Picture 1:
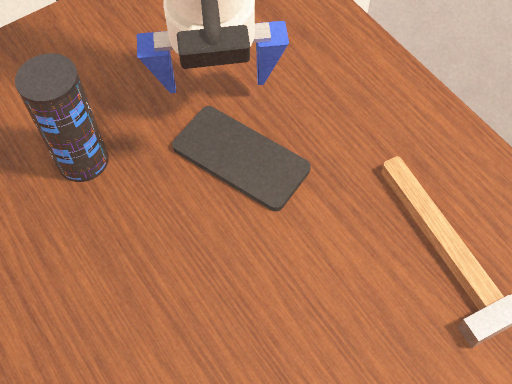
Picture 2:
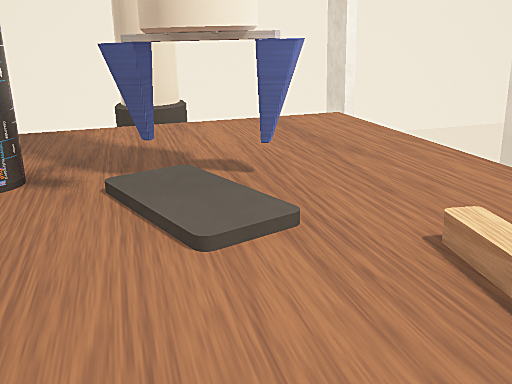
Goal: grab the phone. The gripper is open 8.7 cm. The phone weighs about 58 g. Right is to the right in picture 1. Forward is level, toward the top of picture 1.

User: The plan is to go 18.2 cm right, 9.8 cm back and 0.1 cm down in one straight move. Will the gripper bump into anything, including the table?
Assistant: No.
